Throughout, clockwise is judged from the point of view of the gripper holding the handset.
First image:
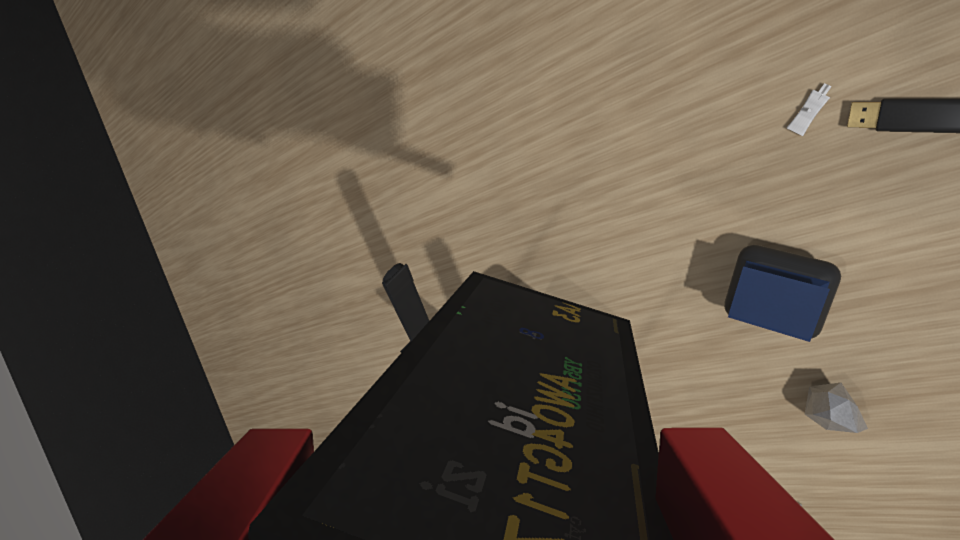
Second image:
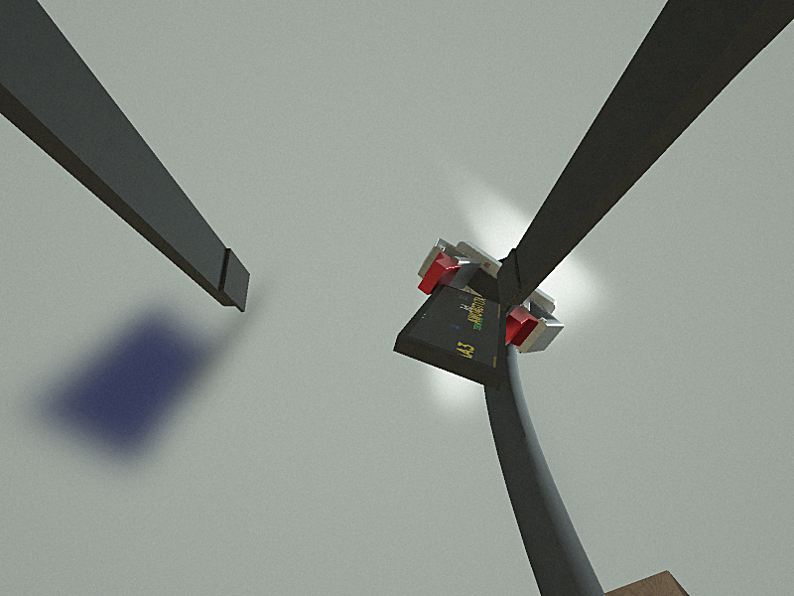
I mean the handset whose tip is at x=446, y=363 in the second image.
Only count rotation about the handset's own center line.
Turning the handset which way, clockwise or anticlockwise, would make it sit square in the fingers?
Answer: anticlockwise
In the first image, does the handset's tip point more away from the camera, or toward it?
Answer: away
